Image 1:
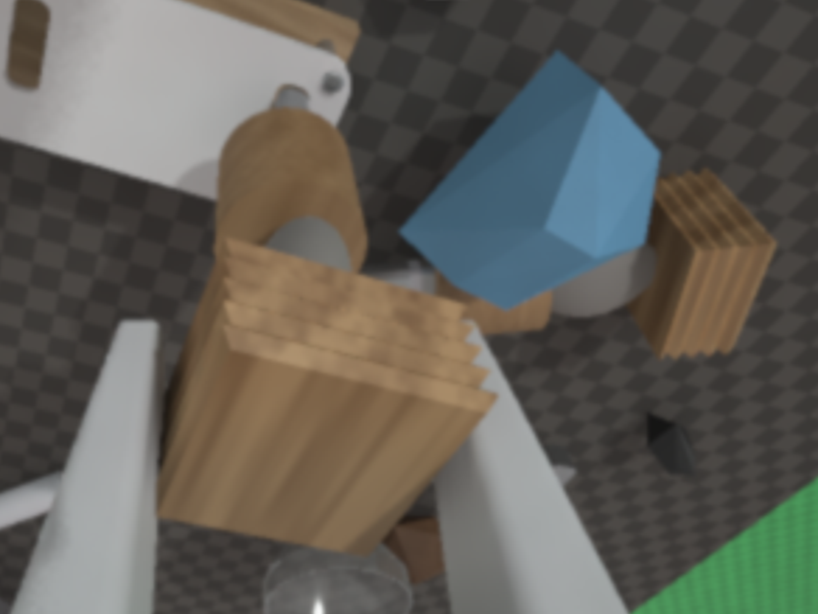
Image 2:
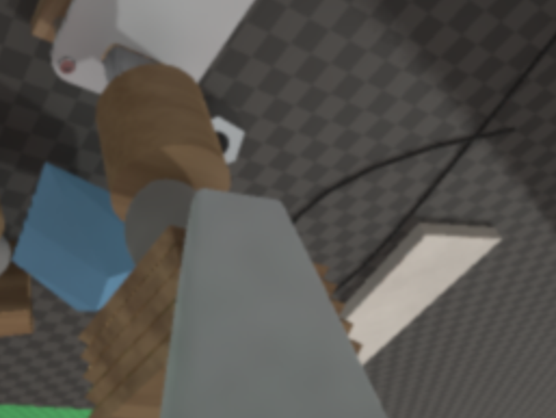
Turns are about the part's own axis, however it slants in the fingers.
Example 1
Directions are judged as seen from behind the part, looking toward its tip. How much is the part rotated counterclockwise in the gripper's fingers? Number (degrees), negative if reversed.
-19

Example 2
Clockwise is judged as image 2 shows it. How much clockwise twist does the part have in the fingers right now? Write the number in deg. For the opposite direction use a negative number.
19

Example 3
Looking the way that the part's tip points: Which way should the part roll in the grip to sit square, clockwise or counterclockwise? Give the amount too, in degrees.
counterclockwise, 19 deg
